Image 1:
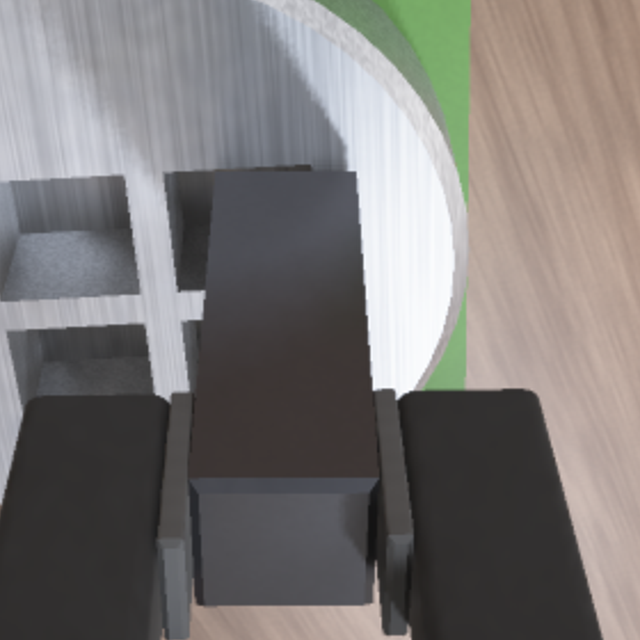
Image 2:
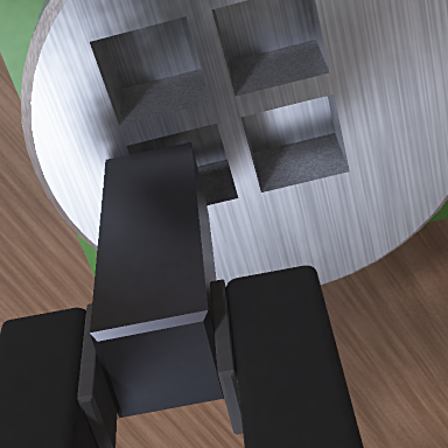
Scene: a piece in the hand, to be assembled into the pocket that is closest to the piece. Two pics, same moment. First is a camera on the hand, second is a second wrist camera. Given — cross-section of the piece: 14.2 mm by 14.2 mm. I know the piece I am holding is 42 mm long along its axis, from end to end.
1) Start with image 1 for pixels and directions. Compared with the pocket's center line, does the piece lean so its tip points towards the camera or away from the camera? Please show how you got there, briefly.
If it were straight, the piece would be seen about 34° from end-on
It's seen about 36° from end-on
Its tail end leans 36 - 34 = 2° away from the camera, so its tip points towards the camera
Answer: Towards
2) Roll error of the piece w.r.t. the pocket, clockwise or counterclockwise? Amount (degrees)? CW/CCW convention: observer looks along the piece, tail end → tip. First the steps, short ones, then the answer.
Across its tip, its midline runs from (225, 223) to (346, 223)
Matched to the pocket, that would run from (225, 226) to (346, 220)
So it's rolled about 3° clockwise
Answer: Clockwise, 3°
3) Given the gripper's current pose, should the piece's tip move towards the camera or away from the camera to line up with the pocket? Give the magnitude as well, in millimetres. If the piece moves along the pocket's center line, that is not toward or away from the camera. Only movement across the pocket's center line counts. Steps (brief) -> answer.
Image 1: tip at (286, 223), pocket at (242, 229)
Image 2: tip at (158, 184), pocket at (183, 172)
Let g be the gap along the axis, d the offset away from image 1's camera, and s the offset to the right in image 1
s ≈ 4.6 mm
In image 1 it looks -0.8 mm out along the axis: 0.56 g + 0.83 d - 0.02 s = -0.8
In image 2 it looks 1.8 mm out along the axis: 0.55 g - 0.83 d + 0.12 s = 1.8
Solving: g = 0.5 mm, d = -1.2 mm
Answer: Away, 1.2 mm
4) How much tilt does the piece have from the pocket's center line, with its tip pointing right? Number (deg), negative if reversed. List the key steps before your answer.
Tip at (286, 223)
30 mm back along its center line: (284, 433)
If it were straight, that would be at (290, 423)
The difference has a component of 5.4 px left
At about 11.86 px/mm, that's 5.4 / 11.86 = 0.5 mm
Its tail end leans asin(0.5 / 30) = 1° that way, so its tip points right
Answer: +1
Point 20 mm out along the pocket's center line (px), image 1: (238, 353)
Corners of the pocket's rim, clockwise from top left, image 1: (162, 172), (311, 164), (318, 284), (177, 292)
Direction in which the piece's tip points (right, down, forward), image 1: [-0.02, -0.52, 0.85]
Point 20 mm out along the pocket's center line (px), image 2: (188, 248)
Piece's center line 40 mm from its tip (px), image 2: (161, 356)
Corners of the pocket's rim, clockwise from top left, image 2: (126, 145), (217, 123), (238, 198), (152, 218)
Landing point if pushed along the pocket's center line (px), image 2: (158, 183)
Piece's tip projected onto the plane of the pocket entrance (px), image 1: (286, 220)
